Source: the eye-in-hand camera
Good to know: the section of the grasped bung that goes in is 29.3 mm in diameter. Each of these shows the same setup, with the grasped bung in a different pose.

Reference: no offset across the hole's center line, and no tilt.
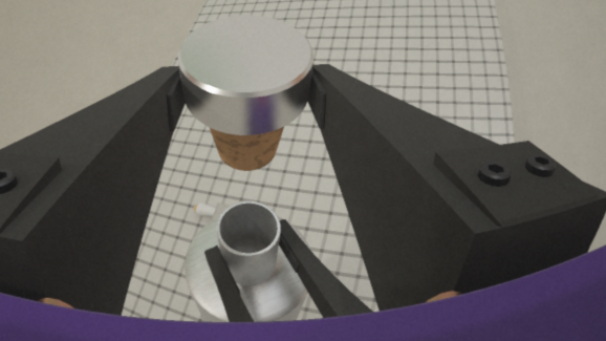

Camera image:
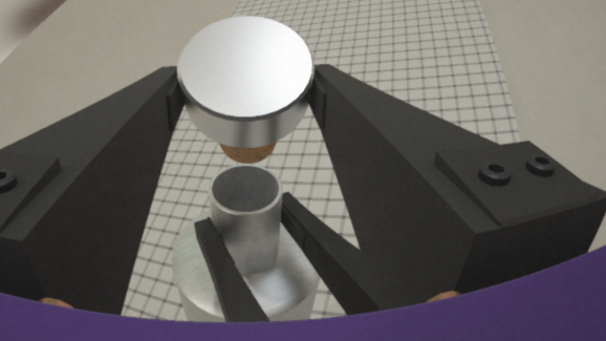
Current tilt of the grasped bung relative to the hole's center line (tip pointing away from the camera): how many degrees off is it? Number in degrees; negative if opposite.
+23
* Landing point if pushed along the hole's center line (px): (248, 191)

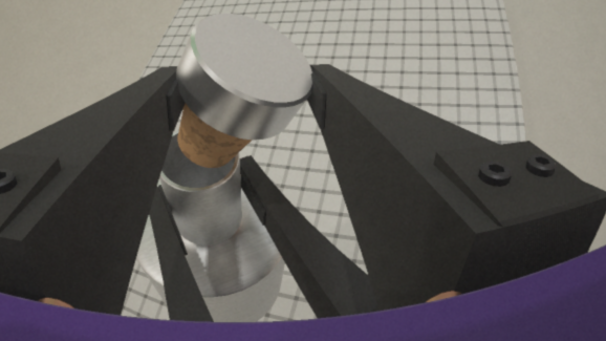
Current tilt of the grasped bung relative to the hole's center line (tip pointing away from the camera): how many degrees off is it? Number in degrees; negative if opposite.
+6
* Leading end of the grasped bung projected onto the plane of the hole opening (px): (207, 152)

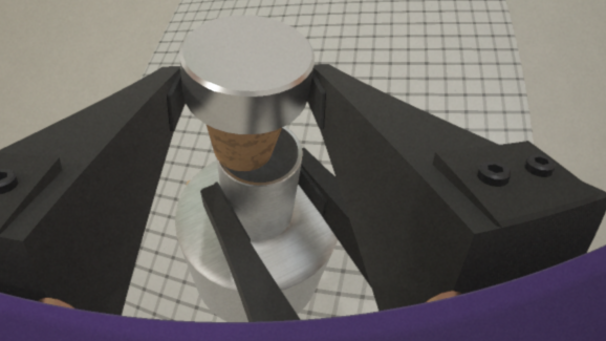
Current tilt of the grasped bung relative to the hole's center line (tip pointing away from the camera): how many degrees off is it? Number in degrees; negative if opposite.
-1
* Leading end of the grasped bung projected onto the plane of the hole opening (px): (242, 148)

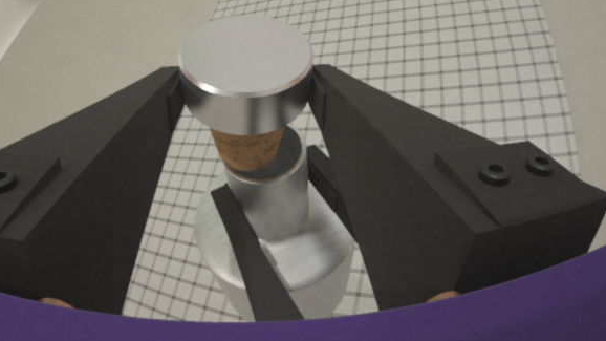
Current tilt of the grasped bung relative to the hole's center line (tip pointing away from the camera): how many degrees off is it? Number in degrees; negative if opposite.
+2
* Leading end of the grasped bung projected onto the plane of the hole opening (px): (247, 150)

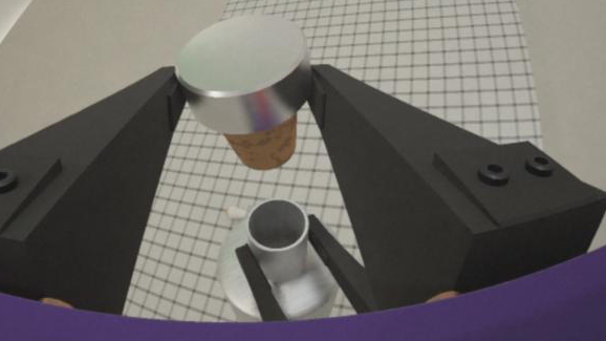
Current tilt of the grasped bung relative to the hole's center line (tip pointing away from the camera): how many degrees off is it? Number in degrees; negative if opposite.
-1
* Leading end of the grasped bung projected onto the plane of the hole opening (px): (274, 230)

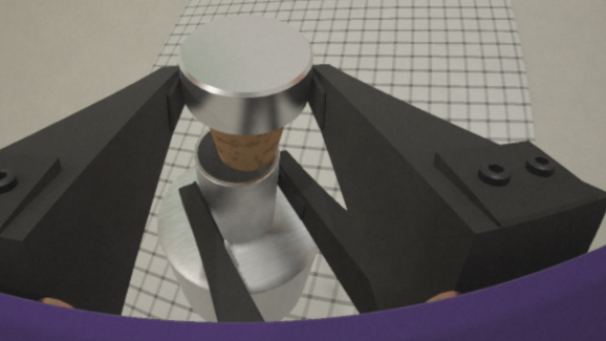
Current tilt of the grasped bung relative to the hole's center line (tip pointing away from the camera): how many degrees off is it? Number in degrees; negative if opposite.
0
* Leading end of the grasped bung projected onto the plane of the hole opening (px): (247, 147)

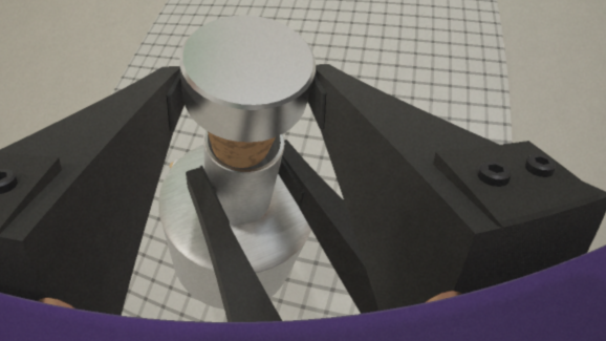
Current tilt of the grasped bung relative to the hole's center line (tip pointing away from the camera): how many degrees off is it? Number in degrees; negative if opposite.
+3
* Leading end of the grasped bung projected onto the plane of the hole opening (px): (240, 149)
